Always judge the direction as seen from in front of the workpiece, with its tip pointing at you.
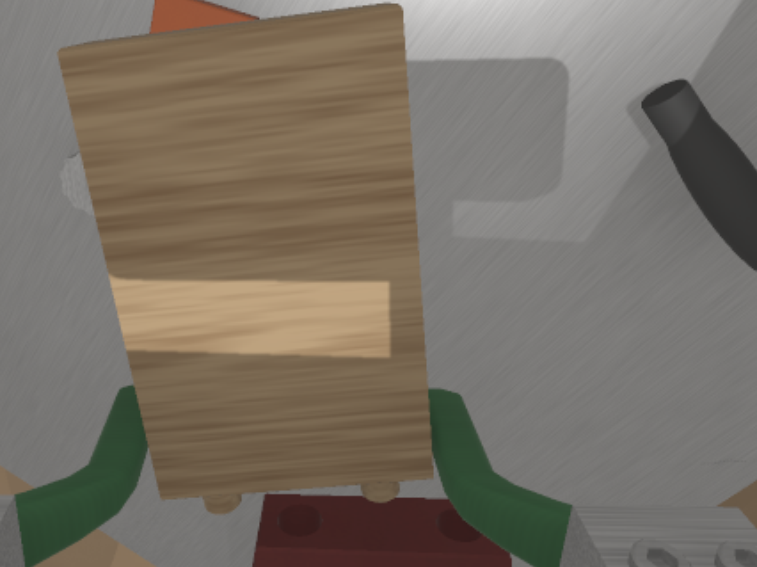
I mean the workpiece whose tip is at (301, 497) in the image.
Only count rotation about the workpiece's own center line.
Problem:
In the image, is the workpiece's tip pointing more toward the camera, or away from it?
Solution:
away
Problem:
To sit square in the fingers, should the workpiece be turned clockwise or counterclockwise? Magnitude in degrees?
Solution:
2° clockwise
